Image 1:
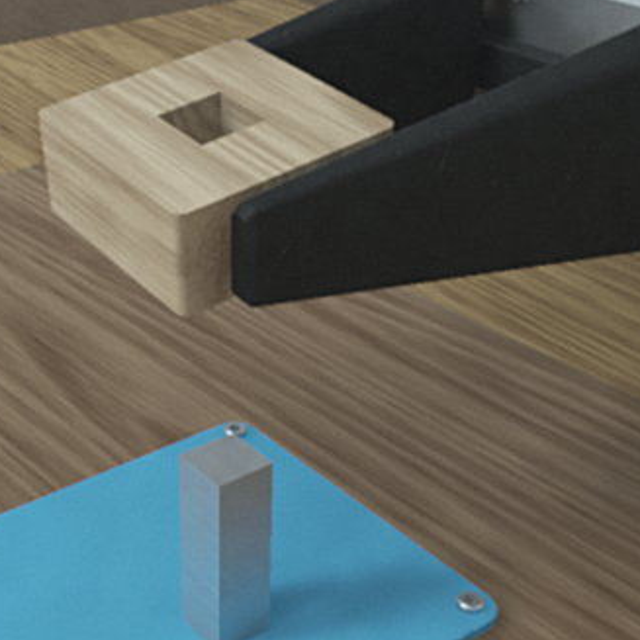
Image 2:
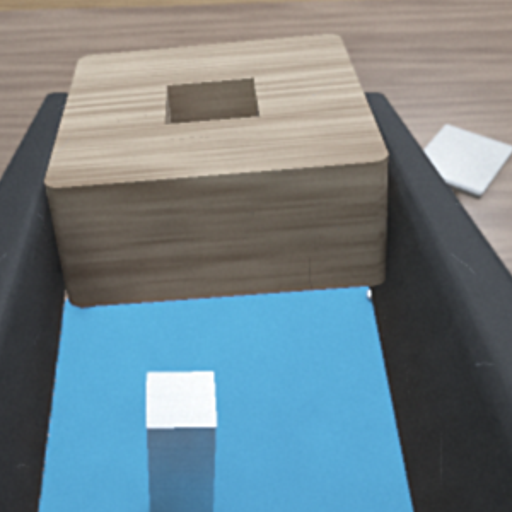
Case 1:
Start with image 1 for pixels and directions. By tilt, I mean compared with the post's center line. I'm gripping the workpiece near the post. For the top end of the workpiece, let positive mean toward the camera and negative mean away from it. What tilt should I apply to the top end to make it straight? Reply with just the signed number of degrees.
-8
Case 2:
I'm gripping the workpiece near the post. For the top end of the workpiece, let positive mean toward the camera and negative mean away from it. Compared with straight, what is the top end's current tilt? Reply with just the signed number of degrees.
8
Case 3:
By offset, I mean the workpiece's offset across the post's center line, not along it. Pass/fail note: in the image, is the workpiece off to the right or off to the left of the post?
Off to the left
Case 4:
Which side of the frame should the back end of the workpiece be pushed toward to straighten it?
Right
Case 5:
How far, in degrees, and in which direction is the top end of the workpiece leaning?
2° to the left
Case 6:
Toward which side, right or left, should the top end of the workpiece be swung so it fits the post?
right
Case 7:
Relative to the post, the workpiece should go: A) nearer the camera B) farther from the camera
A
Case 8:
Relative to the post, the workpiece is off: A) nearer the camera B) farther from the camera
B
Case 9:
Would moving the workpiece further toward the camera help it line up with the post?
Yes
